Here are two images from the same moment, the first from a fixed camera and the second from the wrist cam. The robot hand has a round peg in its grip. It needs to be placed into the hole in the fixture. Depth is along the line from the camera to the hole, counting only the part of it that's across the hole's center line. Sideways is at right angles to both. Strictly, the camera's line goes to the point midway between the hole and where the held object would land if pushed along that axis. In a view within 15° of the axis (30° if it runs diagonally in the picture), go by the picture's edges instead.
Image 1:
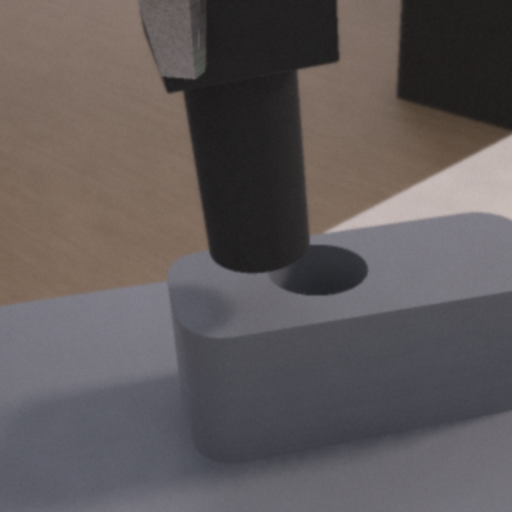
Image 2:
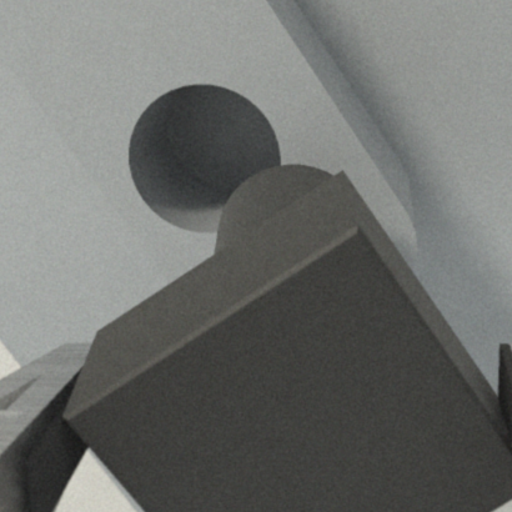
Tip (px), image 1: (259, 243)
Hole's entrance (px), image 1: (317, 269)
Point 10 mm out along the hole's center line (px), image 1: (317, 236)
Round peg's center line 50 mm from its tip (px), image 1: (236, 47)
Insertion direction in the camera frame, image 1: [0.03, 0.82, 0.57]
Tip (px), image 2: (293, 237)
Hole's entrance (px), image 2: (204, 160)
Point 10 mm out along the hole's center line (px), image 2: (195, 172)
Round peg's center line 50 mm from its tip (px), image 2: (302, 361)
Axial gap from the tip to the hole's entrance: 15.2 mm
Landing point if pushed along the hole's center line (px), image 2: (299, 213)
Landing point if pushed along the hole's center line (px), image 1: (261, 295)

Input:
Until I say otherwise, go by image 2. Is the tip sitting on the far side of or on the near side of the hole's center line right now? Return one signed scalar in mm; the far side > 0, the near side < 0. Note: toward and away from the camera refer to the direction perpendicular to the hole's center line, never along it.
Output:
1.3

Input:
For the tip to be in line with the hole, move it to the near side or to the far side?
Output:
Near side

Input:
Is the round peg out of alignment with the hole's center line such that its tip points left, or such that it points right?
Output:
Left

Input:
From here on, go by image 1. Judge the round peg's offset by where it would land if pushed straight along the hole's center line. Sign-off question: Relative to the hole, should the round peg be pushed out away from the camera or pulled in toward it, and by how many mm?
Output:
Out away from the camera, 12.8 mm

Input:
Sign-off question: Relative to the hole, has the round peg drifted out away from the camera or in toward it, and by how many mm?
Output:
In toward the camera, 12.8 mm

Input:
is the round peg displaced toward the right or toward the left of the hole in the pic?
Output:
toward the left
